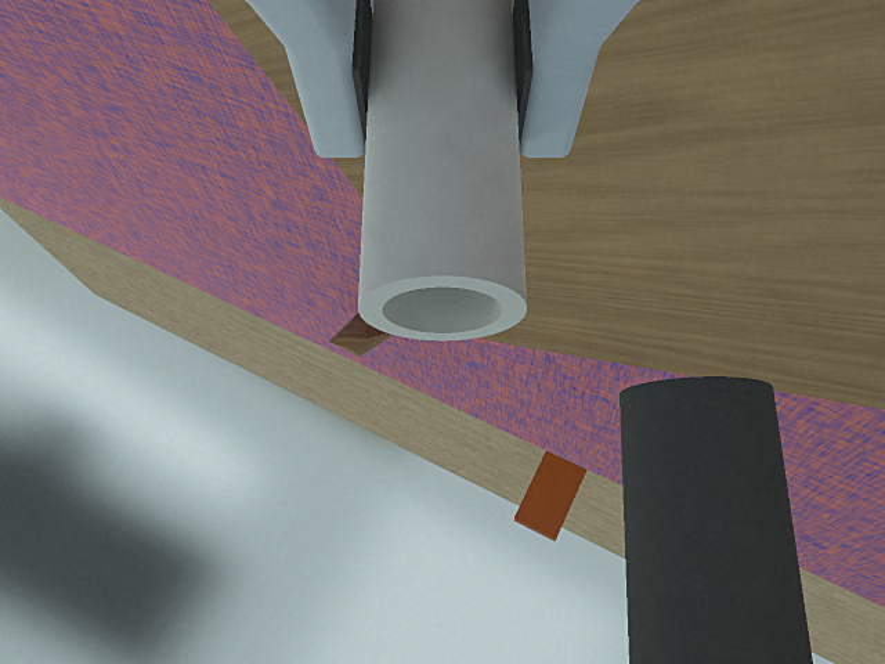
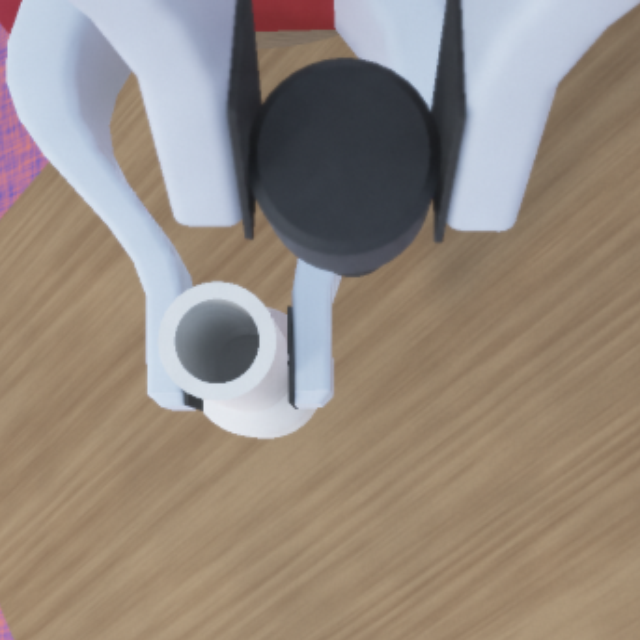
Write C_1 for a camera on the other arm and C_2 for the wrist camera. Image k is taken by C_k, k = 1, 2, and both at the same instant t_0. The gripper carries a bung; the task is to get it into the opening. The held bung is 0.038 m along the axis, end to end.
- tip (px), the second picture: (352, 233)
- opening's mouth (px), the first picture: (442, 312)
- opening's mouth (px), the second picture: (216, 341)
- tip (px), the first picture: (693, 392)
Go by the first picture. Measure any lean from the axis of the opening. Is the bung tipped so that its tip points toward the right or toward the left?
Its tip points toward the right.
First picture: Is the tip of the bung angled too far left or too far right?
Too far right
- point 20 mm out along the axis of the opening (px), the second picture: (190, 319)
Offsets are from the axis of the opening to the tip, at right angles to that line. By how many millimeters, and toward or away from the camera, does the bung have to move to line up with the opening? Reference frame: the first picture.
8.2 mm away from the camera.
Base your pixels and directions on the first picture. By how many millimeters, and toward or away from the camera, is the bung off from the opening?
8.2 mm toward the camera.
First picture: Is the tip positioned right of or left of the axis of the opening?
right
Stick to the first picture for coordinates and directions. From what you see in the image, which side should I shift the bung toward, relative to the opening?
The left
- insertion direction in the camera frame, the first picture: [0.00, -0.94, 0.35]
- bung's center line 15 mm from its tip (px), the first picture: (712, 609)
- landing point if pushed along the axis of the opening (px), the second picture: (352, 253)
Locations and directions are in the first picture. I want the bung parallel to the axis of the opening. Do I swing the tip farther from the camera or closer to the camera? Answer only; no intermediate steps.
farther
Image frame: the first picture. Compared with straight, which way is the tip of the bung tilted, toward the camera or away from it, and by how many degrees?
Toward the camera, 4°
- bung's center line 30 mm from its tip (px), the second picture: (345, 177)
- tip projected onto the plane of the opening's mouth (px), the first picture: (674, 257)
